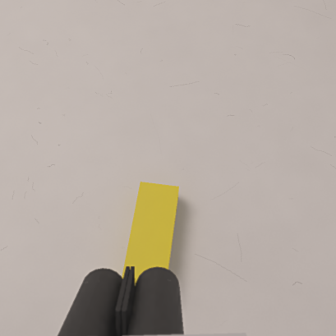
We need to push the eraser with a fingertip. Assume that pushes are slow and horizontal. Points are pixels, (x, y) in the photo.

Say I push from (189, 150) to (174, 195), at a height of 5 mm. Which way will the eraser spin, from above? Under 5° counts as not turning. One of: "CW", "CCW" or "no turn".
no turn
